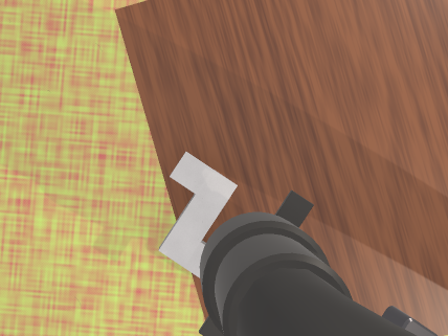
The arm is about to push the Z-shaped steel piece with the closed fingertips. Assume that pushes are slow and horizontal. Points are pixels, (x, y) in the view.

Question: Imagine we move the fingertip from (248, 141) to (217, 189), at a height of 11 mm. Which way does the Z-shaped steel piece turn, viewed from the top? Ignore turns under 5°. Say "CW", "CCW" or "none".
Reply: none
